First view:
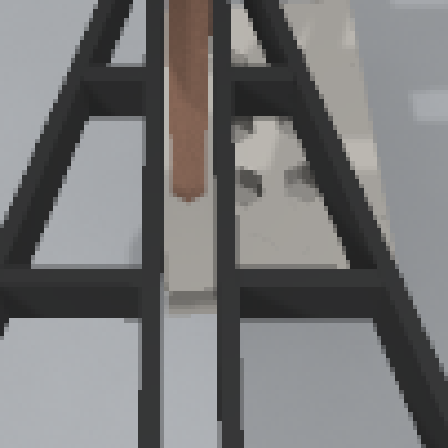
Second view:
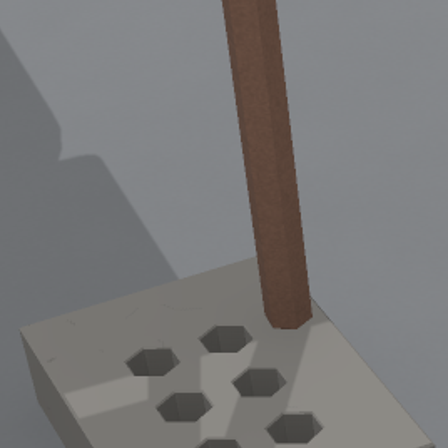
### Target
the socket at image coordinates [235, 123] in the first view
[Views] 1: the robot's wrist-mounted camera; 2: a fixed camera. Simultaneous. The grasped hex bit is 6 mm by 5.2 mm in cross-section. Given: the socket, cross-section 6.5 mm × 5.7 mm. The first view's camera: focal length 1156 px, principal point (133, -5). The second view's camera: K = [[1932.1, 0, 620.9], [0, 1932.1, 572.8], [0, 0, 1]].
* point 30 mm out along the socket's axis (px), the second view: (224, 158)
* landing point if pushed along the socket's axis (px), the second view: (289, 320)
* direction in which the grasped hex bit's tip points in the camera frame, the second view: [-0.02, 0.71, 0.70]
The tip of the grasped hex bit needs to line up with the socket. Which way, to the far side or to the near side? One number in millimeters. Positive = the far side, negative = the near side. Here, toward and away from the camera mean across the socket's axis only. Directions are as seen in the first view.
+11.0
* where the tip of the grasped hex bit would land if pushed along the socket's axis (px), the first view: (188, 186)
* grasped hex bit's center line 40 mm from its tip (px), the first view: (187, 43)
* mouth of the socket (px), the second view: (259, 381)
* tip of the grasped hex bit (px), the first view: (188, 185)
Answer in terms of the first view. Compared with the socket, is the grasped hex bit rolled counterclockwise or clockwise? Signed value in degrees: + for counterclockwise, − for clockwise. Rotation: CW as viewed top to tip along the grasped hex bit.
-4
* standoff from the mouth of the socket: 0.3 mm
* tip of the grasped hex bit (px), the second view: (288, 318)
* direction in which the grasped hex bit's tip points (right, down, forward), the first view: [0.04, 0.57, 0.82]
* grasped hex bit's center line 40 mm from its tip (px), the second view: (251, 23)
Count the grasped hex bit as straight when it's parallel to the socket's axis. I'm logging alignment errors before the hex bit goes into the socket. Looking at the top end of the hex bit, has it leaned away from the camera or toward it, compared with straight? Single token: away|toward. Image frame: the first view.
away
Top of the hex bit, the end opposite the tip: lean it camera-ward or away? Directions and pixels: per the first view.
Camera-ward
